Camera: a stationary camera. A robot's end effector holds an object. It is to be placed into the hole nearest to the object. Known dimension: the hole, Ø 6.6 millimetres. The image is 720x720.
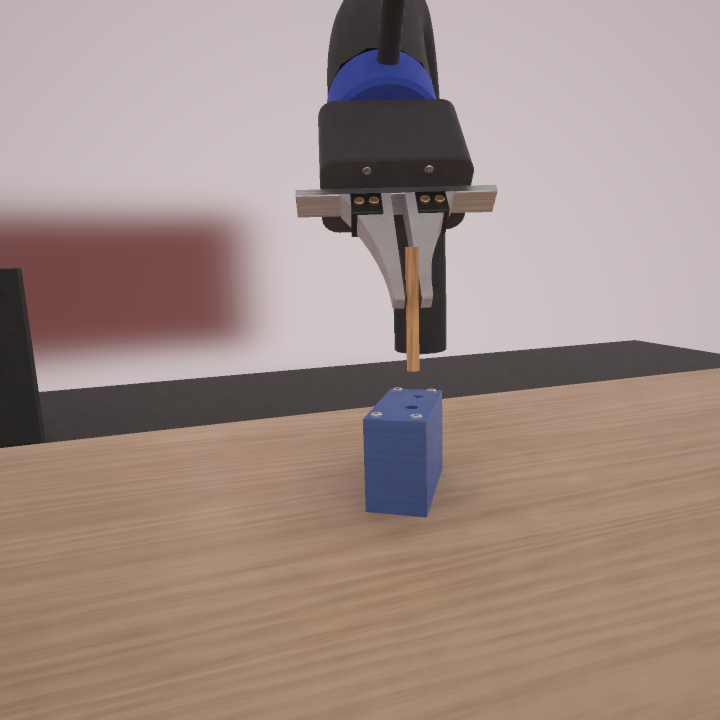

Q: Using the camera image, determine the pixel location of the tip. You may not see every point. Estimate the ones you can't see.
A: (413, 370)
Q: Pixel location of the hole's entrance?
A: (411, 407)
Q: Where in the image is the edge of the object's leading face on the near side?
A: (413, 371)
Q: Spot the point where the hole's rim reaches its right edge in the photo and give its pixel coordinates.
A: (417, 407)
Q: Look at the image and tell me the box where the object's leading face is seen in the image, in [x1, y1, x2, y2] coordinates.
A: [406, 369, 419, 371]
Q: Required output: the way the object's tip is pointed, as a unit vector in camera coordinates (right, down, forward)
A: [0.03, 0.98, 0.17]
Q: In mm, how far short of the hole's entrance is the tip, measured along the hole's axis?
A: 20.1 mm
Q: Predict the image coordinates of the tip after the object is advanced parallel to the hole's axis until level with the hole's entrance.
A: (413, 409)
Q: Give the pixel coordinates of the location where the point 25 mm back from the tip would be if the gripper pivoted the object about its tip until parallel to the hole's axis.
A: (412, 320)
